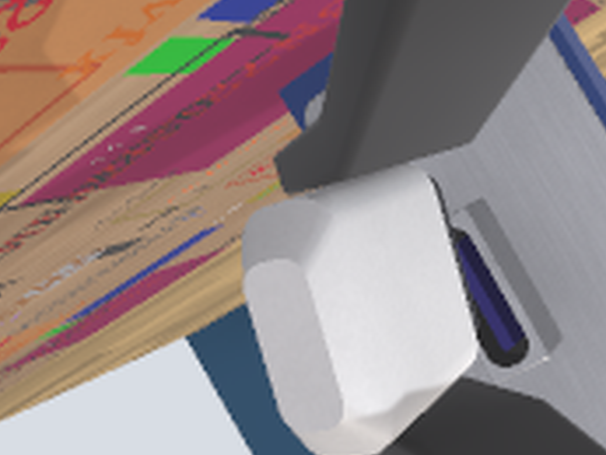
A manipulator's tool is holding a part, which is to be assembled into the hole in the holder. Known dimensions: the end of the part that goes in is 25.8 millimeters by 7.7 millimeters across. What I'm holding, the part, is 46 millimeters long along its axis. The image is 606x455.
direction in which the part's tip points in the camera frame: [0.52, -0.20, 0.83]
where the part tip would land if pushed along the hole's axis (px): [490, 226]
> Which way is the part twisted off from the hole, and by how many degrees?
Clockwise, 15°
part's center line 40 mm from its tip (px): [319, 331]
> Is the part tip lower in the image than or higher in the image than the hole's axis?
higher
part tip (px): [436, 260]
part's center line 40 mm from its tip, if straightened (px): [319, 331]
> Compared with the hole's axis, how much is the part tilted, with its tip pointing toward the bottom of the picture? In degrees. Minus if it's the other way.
0
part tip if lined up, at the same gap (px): [424, 342]
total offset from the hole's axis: 13 mm
